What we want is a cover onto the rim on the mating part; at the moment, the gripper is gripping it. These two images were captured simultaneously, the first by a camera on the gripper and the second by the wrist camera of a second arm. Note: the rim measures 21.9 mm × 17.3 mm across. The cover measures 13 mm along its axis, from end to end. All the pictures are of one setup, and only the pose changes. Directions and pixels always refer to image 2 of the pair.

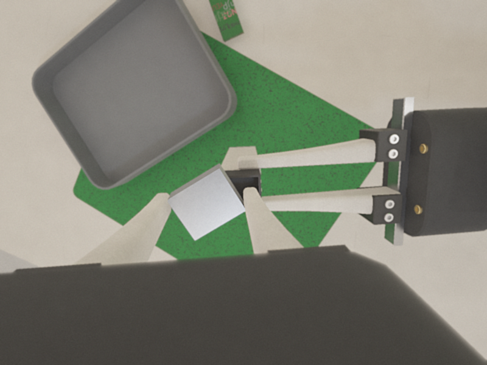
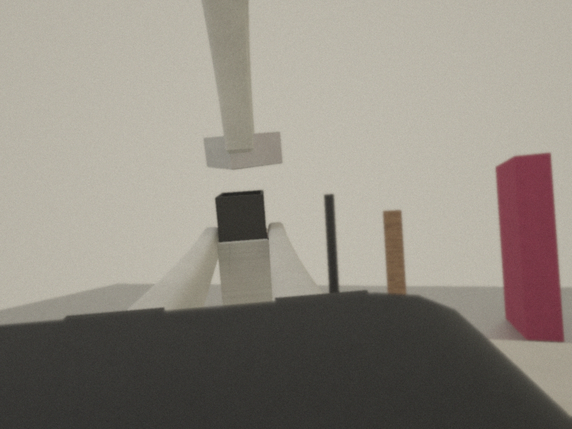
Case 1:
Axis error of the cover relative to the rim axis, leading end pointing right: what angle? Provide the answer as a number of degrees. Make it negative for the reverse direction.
1
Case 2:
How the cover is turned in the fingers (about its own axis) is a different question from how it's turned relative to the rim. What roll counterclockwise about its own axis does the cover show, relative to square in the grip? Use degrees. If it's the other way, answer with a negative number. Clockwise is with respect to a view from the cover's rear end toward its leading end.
28
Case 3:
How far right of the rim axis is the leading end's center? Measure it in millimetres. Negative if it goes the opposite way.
2
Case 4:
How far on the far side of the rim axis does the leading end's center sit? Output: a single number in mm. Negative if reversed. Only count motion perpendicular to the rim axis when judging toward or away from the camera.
15
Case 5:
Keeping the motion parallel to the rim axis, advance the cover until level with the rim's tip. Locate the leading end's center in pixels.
(245, 190)
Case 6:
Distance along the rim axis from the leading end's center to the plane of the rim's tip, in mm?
11 mm

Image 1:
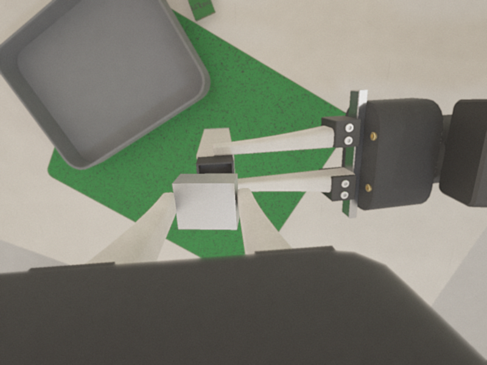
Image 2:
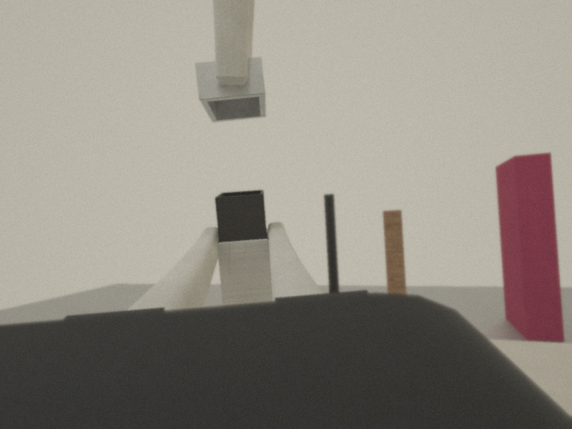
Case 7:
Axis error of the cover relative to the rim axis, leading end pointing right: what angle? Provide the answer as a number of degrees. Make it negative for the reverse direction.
2
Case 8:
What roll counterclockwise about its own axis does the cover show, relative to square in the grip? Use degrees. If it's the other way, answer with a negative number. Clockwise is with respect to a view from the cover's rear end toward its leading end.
0
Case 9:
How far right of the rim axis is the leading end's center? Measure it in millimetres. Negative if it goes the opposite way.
1
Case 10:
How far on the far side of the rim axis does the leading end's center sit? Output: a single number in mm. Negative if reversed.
2
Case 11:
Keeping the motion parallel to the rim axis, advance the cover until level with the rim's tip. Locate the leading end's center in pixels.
(243, 192)
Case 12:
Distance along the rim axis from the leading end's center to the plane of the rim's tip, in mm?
32 mm
